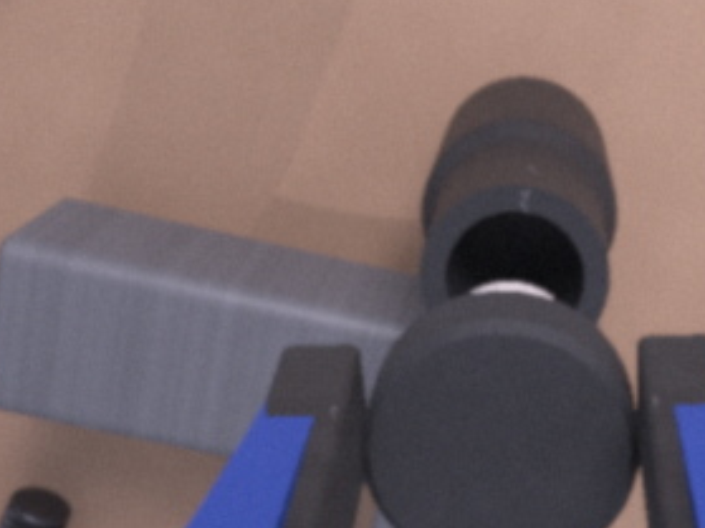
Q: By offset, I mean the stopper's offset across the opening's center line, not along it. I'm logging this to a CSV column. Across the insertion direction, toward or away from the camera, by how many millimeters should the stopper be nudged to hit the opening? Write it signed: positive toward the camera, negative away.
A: -1.1
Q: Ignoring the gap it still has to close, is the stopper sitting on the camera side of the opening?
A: Yes
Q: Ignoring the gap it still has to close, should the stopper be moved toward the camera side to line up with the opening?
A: No
